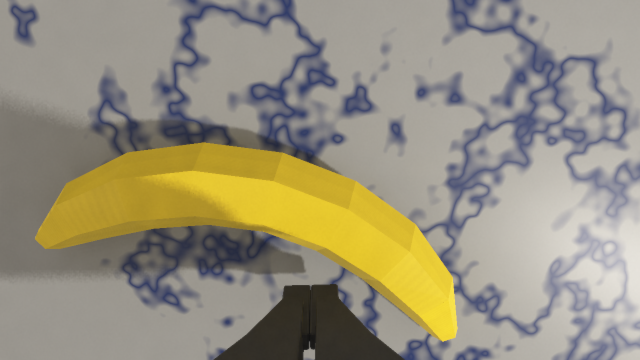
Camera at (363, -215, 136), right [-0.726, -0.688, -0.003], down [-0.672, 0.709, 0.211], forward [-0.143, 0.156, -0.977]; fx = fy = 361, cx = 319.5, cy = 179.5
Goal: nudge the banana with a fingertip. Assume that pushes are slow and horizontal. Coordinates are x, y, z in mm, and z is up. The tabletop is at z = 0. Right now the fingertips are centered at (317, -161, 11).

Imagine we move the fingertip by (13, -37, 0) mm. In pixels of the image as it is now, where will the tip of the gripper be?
(354, 201)

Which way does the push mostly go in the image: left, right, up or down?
up

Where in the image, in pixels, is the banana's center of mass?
(267, 219)

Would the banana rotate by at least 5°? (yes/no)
yes

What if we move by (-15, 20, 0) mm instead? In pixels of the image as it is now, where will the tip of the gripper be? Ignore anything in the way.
(304, 348)

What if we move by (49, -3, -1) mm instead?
(219, 199)
